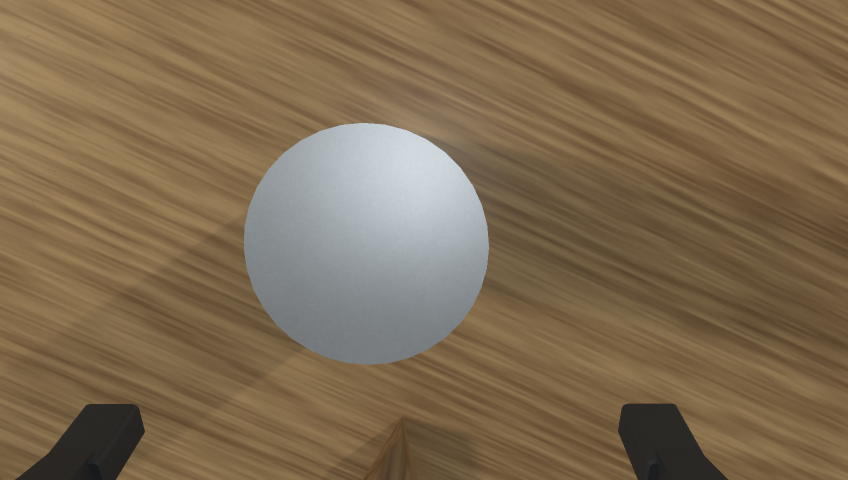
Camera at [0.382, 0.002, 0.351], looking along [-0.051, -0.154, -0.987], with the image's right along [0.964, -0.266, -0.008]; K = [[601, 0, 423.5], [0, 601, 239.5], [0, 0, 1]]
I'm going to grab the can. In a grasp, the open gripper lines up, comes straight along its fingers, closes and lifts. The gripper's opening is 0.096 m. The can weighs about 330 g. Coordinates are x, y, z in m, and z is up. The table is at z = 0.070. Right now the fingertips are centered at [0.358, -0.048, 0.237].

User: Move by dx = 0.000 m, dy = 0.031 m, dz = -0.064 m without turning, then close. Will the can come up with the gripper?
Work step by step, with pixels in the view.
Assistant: Open fingertips: [208, 226] and [529, 224]
Their height above the table: 0.103 m
Way in: clear.
The fingers overlap it by 0.020 m from their tips.
Width at the pads: 0.065 m
Once gripped, the pads press on it head-on.
Weight: about 330 g
Center of mass: [383, 218]
The pads can hold that.
Answer: Yes.

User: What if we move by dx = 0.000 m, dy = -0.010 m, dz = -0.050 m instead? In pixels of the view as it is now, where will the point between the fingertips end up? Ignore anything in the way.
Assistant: [404, 370]

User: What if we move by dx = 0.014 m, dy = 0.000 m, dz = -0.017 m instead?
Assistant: [444, 369]

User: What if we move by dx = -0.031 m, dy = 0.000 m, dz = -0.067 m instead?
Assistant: [303, 345]

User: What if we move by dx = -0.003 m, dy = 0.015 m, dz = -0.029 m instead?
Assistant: [358, 310]

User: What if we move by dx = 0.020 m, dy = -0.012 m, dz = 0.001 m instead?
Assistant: [490, 450]

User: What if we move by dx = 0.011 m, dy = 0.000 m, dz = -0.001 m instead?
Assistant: [435, 402]
